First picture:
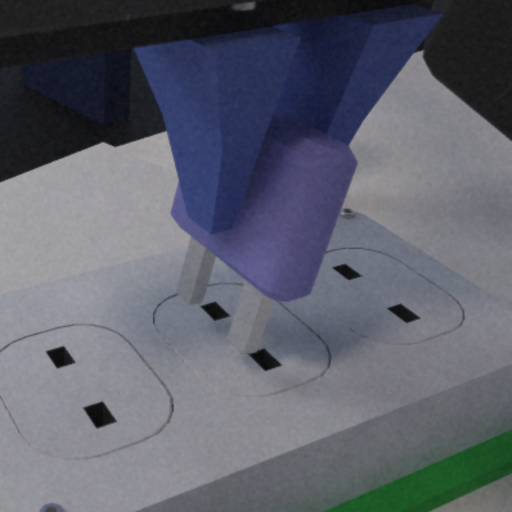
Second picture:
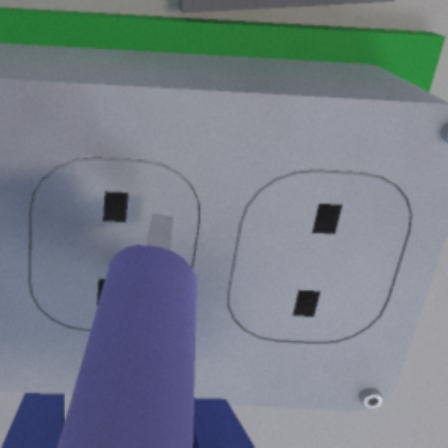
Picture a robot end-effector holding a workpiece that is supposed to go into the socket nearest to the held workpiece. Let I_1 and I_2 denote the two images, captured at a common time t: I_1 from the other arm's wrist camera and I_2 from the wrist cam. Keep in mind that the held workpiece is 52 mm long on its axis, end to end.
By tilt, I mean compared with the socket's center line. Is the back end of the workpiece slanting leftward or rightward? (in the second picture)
It slants leftward.

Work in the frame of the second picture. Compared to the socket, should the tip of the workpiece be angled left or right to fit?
Left.

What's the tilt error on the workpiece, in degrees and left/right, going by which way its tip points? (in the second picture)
13° right

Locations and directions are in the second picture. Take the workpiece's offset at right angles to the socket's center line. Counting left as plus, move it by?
9 mm

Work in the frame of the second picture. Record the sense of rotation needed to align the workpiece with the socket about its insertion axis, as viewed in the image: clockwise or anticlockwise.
clockwise

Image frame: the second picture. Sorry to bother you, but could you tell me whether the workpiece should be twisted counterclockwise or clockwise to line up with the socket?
Clockwise

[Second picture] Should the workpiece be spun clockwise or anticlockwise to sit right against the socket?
clockwise
